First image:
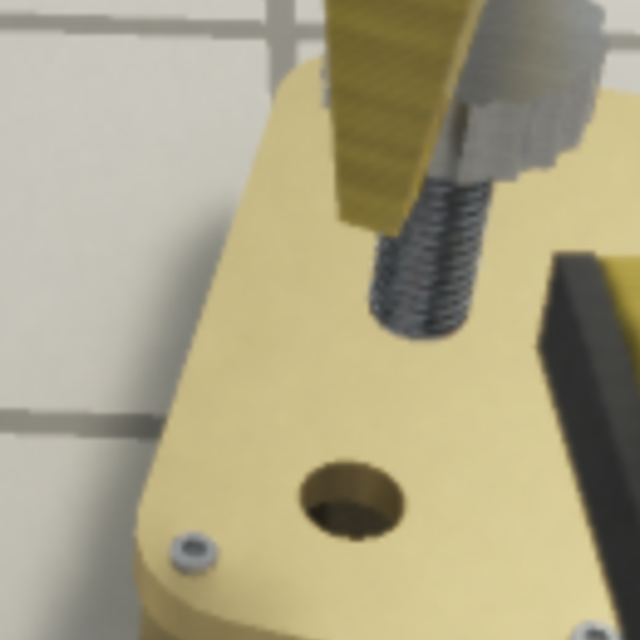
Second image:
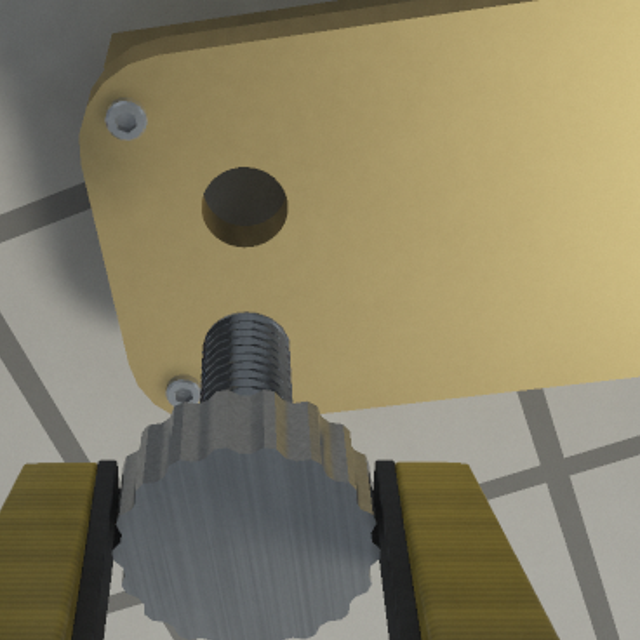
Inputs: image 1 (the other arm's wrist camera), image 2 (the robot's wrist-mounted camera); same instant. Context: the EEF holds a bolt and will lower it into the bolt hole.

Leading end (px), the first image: [418, 309]
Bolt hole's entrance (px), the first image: [352, 500]
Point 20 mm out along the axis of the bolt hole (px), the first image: [380, 325]
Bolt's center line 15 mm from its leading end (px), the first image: [444, 160]
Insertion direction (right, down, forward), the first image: [0.01, 0.71, 0.70]
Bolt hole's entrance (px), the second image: [244, 208]
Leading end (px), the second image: [246, 348]
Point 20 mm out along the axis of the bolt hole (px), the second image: [243, 307]
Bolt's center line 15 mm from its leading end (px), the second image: [246, 447]
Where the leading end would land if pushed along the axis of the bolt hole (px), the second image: [246, 231]
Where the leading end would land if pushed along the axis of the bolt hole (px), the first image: [383, 508]
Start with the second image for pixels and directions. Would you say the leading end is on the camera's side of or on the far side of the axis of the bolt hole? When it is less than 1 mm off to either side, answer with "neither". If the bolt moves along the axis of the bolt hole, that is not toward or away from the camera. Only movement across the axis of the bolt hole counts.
Far side
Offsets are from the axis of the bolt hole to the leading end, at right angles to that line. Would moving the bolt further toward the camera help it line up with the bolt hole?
Yes
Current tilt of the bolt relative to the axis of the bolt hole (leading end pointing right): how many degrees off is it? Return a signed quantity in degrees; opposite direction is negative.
0
